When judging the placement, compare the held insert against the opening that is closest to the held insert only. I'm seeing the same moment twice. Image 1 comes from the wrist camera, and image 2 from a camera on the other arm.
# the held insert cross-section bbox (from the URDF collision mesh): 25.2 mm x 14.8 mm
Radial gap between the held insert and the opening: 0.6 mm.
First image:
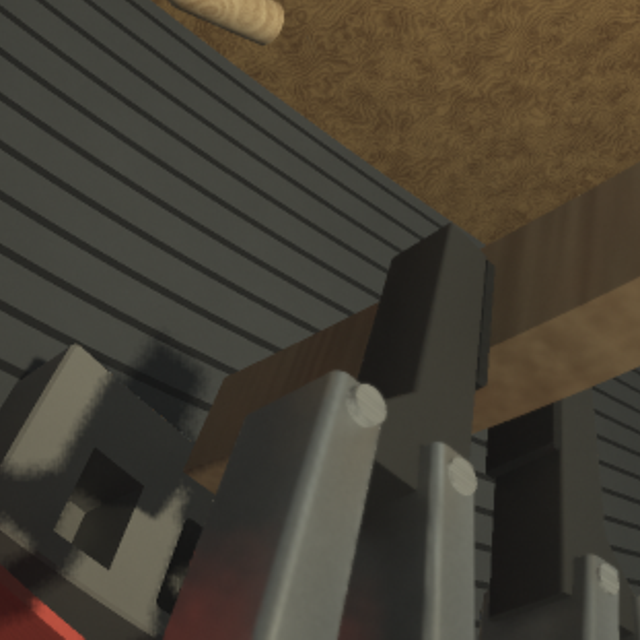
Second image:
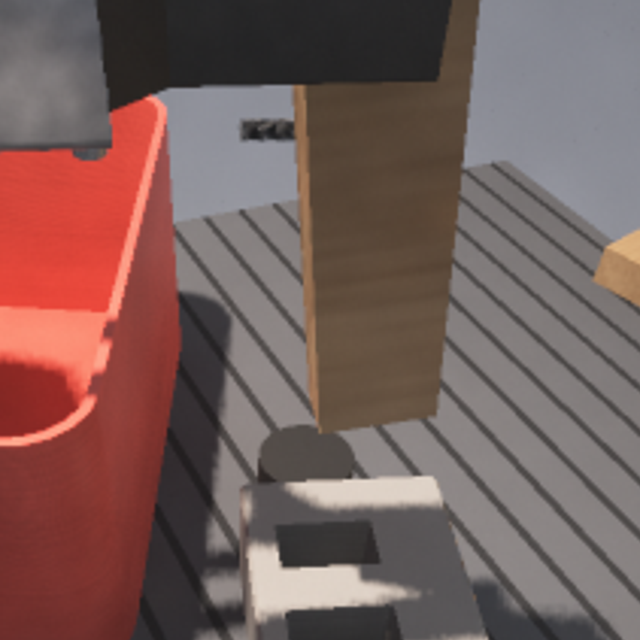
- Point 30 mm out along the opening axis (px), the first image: [173, 474]
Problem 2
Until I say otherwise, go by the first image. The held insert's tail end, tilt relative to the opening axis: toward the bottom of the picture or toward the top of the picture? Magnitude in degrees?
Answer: Down, 2.9°
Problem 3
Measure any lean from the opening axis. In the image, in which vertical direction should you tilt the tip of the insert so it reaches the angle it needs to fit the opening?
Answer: Down
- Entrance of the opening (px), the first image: [100, 507]
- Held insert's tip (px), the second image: [371, 404]
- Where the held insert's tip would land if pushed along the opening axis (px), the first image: [115, 497]
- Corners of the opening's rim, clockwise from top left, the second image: [274, 524], [370, 520], [381, 563], [280, 569]
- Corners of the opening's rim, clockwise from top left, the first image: [94, 446], [144, 486], [109, 570], [53, 530]
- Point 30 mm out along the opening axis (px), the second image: [339, 453]
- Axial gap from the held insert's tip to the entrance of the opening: 45.0 mm
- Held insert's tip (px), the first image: [231, 443]
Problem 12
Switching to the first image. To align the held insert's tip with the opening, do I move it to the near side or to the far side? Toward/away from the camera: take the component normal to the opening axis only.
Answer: Near side
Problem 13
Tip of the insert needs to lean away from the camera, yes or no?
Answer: No
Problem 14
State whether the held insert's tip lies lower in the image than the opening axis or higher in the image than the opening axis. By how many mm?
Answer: Higher, 0.7 mm
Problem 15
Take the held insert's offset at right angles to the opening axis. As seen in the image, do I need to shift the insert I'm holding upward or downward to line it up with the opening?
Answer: downward
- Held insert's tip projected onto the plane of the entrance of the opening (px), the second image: [346, 549]
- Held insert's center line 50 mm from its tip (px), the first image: [398, 374]
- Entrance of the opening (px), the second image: [326, 543]
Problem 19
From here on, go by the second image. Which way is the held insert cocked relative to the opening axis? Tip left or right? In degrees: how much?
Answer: Right, 7.0°
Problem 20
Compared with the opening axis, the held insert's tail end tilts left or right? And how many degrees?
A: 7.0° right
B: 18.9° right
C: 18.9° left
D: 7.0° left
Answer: D
